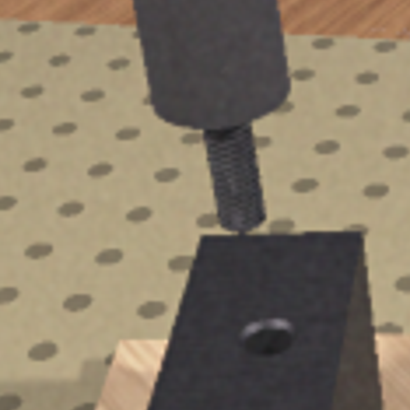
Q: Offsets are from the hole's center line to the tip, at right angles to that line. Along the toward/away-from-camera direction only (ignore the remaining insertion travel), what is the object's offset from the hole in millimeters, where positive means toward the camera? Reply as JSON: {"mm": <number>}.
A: {"mm": -4.6}

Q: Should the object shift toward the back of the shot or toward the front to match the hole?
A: Toward the front

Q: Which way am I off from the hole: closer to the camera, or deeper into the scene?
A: Deeper into the scene.
